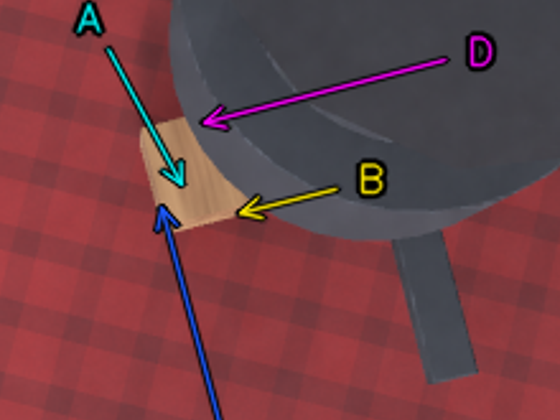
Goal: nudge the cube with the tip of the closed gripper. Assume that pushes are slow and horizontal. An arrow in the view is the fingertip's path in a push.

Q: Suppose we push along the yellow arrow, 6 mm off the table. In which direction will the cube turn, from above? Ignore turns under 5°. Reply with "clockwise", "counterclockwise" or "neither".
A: clockwise
